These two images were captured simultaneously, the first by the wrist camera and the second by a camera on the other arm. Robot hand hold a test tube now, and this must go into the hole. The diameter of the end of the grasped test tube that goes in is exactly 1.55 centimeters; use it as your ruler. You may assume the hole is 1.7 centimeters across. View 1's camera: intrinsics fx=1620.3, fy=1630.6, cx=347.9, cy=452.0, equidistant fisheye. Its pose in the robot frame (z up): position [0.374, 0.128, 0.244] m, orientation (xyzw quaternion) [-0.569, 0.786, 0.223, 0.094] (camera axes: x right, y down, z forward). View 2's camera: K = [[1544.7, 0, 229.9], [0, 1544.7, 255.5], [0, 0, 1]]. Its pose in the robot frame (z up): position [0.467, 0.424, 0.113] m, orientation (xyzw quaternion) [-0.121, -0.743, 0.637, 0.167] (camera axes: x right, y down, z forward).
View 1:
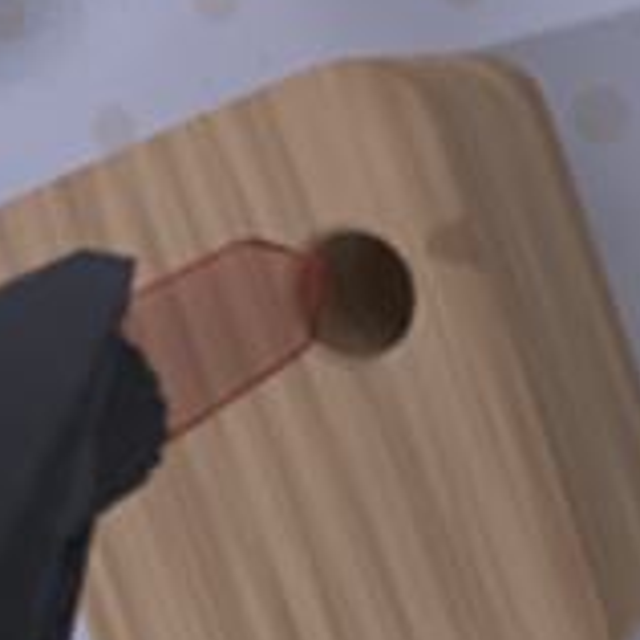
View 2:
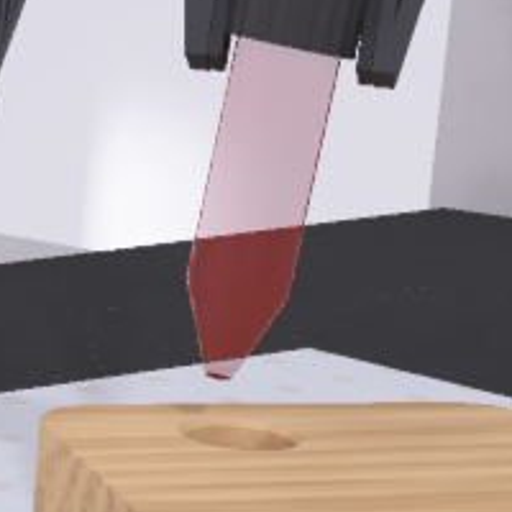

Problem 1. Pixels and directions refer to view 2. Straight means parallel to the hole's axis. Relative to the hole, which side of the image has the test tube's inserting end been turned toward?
Left

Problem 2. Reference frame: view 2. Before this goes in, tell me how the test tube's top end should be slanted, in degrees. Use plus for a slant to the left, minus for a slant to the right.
+7°
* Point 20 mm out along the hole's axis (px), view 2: [253, 304]
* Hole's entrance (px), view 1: [351, 297]
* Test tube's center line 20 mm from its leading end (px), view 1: [234, 318]

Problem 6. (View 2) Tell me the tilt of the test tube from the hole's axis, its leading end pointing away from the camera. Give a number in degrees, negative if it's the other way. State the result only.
+1
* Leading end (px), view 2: [217, 376]
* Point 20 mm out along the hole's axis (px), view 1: [283, 324]
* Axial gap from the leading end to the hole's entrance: 8.8 mm
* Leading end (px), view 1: [313, 272]

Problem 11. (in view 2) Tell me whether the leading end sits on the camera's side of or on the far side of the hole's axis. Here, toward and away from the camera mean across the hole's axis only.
Camera's side

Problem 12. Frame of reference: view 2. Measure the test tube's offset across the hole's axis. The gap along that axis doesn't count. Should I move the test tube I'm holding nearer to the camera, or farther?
I should move it farther.
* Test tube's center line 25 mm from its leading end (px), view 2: [252, 215]
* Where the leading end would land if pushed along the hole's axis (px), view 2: [212, 433]
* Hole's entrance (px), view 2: [240, 433]
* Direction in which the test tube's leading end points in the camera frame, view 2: [-0.21, 0.97, 0.16]
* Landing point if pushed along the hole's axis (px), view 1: [342, 262]

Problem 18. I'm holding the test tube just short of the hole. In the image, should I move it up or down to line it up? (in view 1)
down
